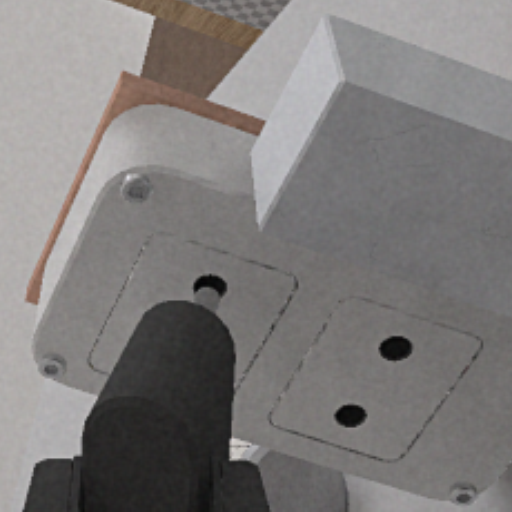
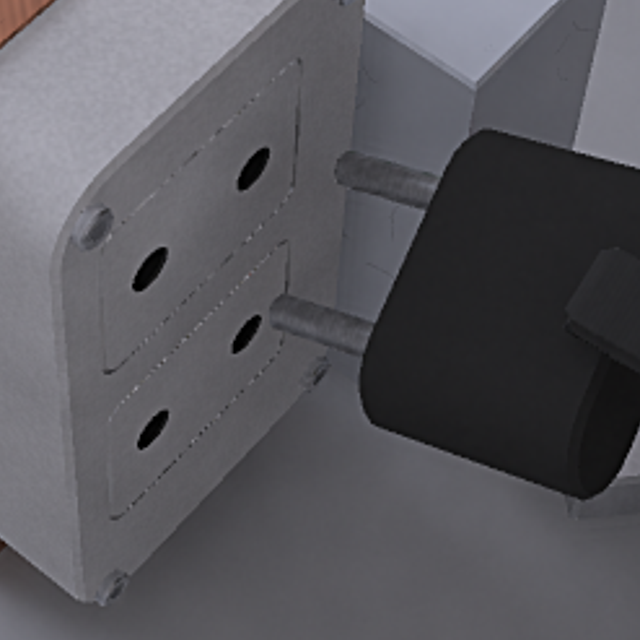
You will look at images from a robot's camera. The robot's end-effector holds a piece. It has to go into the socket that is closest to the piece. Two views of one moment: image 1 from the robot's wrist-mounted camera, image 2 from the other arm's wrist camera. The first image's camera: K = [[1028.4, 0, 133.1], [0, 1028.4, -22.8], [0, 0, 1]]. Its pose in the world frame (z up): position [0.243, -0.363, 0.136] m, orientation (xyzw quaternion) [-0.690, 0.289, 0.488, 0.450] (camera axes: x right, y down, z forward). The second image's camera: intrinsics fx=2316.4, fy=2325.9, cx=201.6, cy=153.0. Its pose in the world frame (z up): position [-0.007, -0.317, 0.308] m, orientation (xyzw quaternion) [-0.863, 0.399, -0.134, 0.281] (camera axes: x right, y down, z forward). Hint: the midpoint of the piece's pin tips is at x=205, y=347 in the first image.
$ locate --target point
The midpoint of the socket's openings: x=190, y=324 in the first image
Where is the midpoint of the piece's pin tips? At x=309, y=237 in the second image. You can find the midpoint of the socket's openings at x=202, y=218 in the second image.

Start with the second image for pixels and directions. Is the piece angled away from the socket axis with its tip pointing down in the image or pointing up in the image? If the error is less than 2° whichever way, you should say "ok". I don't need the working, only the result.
down

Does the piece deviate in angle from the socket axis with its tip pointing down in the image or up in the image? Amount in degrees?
15° down

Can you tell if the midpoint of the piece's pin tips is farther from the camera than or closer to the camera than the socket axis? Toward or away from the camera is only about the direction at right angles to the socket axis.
farther

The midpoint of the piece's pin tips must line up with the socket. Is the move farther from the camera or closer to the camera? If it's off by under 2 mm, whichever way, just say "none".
closer

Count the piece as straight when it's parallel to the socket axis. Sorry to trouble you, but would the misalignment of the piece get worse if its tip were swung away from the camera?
Yes

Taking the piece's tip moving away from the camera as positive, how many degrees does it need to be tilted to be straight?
-13°

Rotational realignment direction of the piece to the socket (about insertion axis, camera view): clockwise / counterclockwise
clockwise

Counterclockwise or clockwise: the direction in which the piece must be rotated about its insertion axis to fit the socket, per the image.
clockwise
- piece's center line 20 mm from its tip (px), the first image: x=178, y=415
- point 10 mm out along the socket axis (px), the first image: x=190, y=365
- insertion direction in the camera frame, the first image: [0.04, -0.43, 0.90]
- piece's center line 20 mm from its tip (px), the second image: x=455, y=283
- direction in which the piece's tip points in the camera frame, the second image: [-0.80, -0.24, 0.55]
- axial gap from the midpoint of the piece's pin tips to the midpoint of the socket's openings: 11.3 mm
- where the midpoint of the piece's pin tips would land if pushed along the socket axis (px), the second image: x=236, y=187
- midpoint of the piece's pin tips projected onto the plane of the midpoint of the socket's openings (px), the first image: x=204, y=300

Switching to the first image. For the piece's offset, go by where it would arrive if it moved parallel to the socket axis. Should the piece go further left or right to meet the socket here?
left

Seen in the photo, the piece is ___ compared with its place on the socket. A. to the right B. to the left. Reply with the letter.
A

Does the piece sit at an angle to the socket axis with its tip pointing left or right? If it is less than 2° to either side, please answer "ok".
right

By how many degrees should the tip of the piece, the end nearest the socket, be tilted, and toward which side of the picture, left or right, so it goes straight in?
14° to the left
